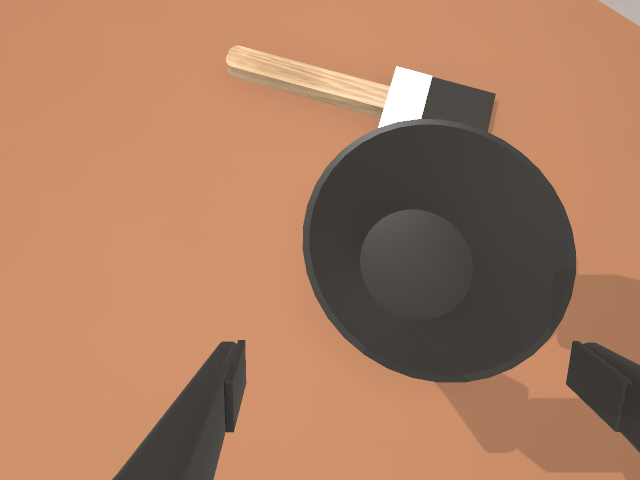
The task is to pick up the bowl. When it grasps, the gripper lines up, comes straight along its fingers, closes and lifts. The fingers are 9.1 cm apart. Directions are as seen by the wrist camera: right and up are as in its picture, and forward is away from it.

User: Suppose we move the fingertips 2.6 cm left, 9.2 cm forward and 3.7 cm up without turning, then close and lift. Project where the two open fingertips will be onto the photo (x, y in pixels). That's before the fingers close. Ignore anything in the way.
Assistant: (223, 233) and (409, 235)

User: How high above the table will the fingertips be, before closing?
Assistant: 6.5 cm

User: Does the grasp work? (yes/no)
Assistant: no

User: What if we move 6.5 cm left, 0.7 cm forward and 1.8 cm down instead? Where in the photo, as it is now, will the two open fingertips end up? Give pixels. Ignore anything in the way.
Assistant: (29, 415) and (339, 415)

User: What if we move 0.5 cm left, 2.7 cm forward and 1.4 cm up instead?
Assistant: (245, 299) and (510, 301)
